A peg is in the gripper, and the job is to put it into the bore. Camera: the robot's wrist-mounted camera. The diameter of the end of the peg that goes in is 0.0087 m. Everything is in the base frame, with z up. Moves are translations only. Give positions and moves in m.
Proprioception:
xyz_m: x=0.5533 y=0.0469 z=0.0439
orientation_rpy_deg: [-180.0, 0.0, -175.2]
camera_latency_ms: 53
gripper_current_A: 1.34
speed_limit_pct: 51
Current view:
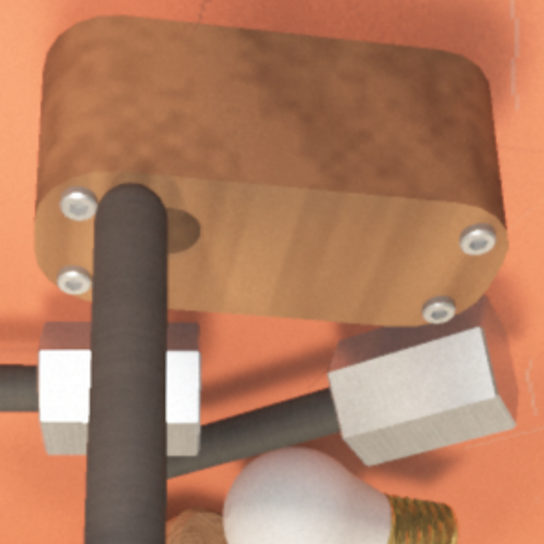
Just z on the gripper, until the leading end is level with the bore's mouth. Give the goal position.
x=0.5533 y=0.0469 z=0.0402
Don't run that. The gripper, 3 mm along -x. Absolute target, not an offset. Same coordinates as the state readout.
x=0.5503 y=0.0469 z=0.0439
